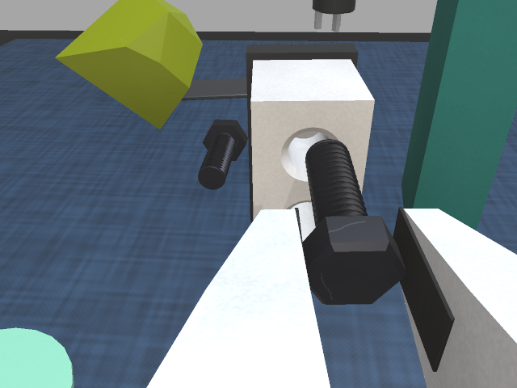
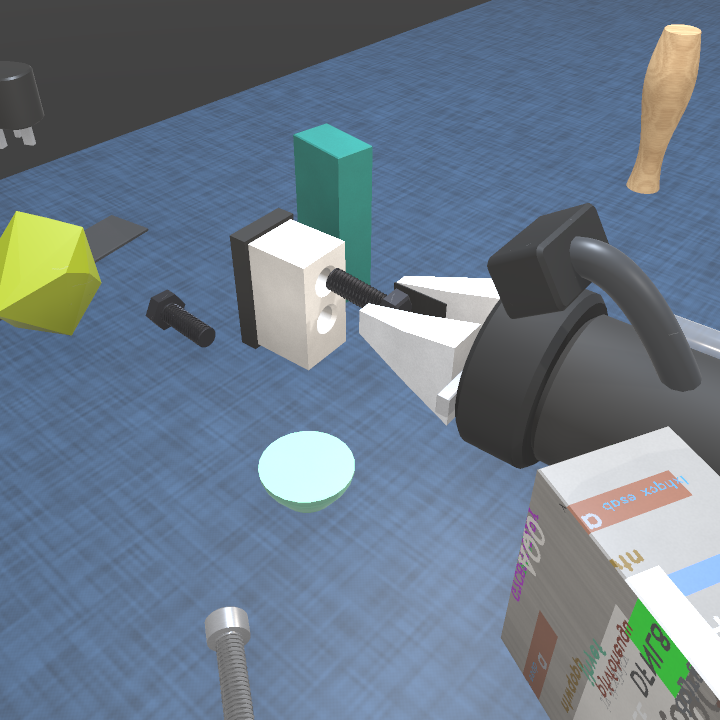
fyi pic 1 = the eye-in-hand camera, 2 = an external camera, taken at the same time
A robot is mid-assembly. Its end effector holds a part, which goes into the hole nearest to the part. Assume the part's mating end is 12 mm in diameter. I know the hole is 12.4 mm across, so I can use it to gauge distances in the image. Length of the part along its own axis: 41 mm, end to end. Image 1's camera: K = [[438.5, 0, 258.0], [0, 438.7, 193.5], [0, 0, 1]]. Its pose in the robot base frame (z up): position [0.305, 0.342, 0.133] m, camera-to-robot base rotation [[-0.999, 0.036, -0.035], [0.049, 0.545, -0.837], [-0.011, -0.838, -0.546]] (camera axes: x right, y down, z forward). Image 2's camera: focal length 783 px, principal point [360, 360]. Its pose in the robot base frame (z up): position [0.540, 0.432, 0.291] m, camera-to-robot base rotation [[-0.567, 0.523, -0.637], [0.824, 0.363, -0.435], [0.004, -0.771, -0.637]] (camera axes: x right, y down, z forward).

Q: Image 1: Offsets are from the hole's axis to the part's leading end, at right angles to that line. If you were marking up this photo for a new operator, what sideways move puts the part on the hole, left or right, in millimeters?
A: Left, 4 mm

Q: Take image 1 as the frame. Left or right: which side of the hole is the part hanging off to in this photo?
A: right

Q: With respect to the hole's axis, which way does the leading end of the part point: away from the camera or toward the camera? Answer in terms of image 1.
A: Toward

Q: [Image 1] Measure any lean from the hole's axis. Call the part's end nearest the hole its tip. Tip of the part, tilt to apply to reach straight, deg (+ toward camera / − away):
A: -7.4°
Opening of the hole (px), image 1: [311, 155]
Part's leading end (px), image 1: [326, 156]
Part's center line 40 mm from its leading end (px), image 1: [353, 275]
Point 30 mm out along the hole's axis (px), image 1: [324, 222]
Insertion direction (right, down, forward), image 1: [0.01, -0.55, 0.84]
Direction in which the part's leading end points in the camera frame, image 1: [-0.01, -0.65, 0.76]
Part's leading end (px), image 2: [332, 278]
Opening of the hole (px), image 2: [326, 281]
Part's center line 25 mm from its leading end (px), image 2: [373, 301]
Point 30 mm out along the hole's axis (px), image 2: [375, 303]
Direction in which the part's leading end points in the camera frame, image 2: [-0.79, -0.48, 0.37]
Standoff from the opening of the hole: 0.001 m
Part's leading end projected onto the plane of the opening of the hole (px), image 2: [331, 277]
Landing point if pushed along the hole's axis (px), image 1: [326, 155]

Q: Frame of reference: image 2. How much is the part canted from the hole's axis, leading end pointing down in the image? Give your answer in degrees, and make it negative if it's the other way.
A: -5.0
